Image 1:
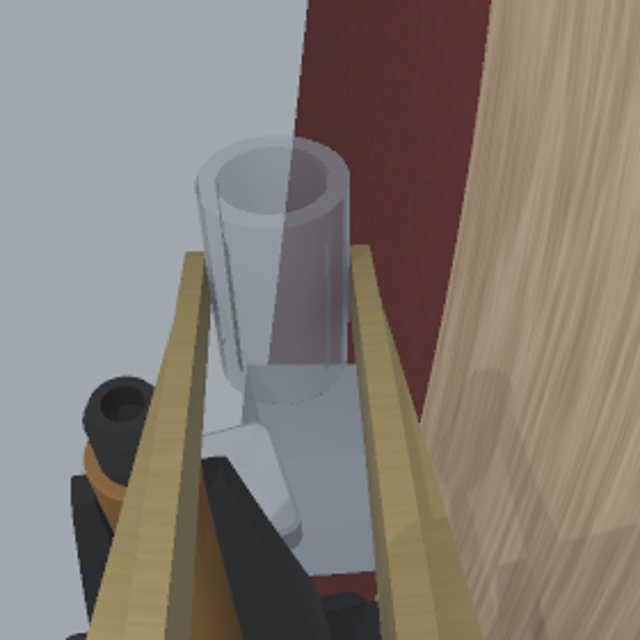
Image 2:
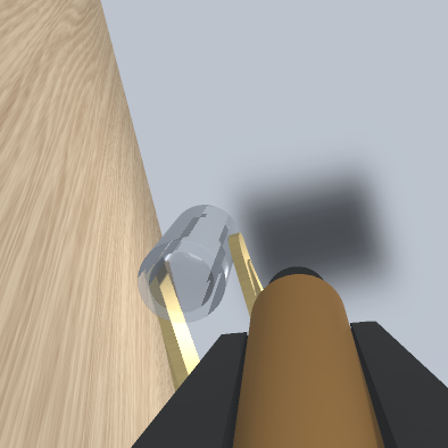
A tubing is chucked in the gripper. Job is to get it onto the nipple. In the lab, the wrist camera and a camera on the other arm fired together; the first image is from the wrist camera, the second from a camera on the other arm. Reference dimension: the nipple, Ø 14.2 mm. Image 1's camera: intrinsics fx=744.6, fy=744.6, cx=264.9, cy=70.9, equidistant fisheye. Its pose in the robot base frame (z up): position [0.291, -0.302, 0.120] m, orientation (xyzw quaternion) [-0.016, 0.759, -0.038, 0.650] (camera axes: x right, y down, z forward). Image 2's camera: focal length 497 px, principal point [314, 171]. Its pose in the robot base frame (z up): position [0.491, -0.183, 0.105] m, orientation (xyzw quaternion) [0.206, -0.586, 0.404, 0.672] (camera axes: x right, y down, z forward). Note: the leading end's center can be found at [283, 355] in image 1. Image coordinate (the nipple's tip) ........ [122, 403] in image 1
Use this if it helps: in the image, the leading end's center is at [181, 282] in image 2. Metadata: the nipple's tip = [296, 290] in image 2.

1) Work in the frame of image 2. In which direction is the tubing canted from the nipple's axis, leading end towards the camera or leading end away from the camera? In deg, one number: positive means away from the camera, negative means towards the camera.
0

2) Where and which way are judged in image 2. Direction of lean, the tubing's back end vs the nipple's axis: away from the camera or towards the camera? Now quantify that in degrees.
0 deg

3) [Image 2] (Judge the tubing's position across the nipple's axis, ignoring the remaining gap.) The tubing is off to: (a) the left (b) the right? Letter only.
a

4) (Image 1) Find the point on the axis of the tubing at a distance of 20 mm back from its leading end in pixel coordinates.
[278, 265]

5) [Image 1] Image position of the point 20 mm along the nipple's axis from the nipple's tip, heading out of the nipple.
[95, 316]

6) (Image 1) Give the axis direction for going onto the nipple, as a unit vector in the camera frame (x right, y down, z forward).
[0.06, 0.88, 0.48]

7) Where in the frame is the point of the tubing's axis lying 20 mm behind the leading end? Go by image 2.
[196, 254]

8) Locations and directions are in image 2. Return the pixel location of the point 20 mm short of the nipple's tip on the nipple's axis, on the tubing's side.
[294, 261]

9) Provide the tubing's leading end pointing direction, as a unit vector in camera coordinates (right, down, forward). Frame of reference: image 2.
[0.06, 0.16, -0.98]

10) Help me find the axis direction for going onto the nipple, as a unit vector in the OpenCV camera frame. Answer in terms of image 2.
[0.06, 0.16, -0.98]

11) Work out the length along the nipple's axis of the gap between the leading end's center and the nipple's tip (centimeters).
0.01

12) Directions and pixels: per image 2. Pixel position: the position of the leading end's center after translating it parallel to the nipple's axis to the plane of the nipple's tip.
[181, 282]

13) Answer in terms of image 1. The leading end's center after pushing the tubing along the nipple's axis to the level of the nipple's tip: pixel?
[283, 356]
